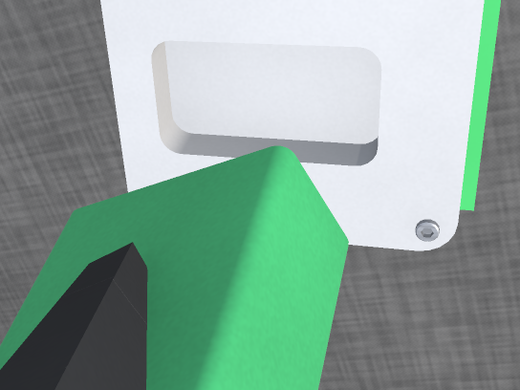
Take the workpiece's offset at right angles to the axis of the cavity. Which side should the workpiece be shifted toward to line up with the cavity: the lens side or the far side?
the far side

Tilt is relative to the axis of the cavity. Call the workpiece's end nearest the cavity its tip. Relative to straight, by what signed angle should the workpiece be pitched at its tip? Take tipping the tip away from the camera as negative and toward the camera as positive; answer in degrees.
-9°

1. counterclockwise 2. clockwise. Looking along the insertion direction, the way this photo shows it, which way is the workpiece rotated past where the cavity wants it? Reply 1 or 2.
1
